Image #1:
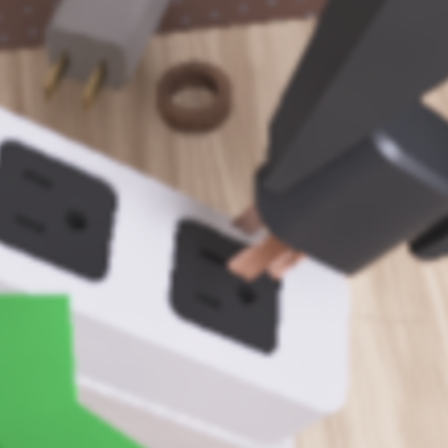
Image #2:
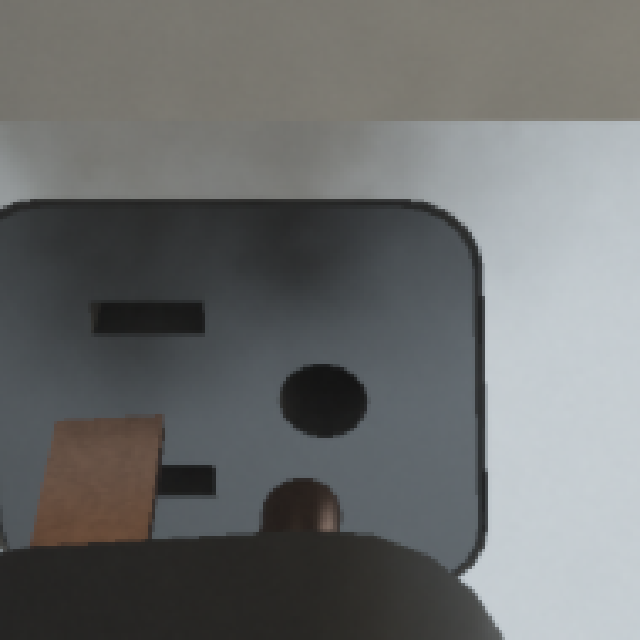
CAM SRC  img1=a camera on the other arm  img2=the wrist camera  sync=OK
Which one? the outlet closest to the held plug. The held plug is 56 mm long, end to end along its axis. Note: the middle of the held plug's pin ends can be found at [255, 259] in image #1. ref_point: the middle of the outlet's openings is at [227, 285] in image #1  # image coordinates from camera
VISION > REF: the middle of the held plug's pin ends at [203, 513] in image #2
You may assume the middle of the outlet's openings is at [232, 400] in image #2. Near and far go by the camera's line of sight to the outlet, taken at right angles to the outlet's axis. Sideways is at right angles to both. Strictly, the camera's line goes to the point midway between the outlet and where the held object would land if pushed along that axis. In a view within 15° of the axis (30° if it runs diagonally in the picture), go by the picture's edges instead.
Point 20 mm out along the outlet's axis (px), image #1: [274, 248]
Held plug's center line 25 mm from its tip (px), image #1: [327, 207]
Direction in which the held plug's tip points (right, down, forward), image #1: [-0.62, 0.45, 0.65]
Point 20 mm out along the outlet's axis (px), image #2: [184, 619]
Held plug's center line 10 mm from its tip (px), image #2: [192, 619]
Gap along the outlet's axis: 12.3 mm
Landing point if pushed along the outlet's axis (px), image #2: [231, 386]
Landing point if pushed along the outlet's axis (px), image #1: [227, 282]

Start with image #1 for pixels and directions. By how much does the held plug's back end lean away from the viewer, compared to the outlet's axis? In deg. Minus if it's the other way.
7

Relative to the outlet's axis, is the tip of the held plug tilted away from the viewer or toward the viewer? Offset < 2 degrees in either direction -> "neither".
Toward

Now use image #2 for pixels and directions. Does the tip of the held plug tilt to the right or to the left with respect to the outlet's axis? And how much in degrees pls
4 degrees left

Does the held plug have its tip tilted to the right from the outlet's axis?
No
